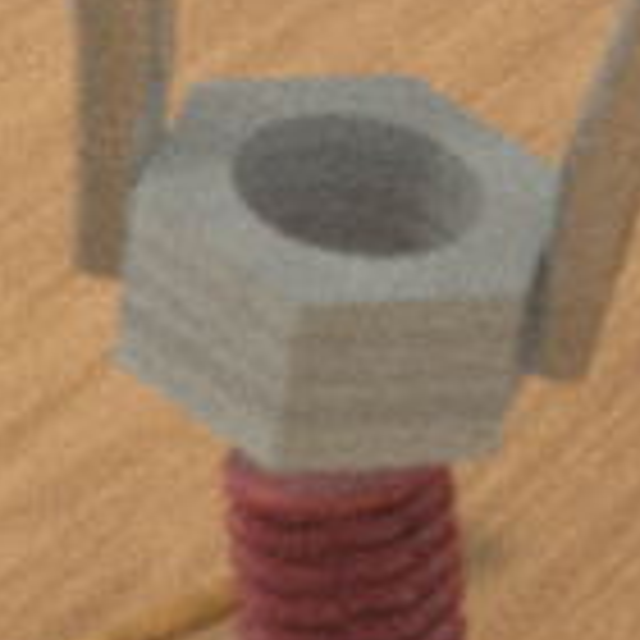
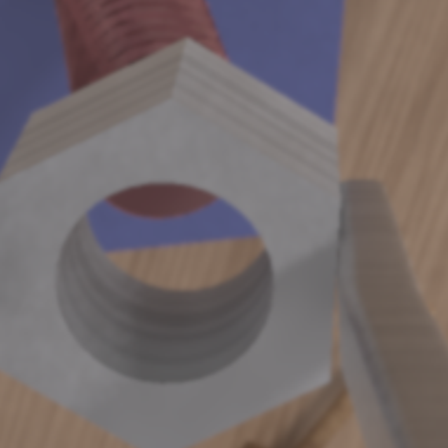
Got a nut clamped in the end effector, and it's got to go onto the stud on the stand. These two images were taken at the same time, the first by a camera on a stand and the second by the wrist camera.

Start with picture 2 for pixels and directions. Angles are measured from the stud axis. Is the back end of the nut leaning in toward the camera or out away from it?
toward

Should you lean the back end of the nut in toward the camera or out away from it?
away

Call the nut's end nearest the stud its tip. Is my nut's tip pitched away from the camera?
Yes.

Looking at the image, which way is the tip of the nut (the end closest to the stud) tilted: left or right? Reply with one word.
right

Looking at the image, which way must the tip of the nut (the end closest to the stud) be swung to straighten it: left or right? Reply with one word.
left

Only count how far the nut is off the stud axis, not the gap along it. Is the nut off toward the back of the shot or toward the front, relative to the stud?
Toward the back

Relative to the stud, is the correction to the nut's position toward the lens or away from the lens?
Toward the lens
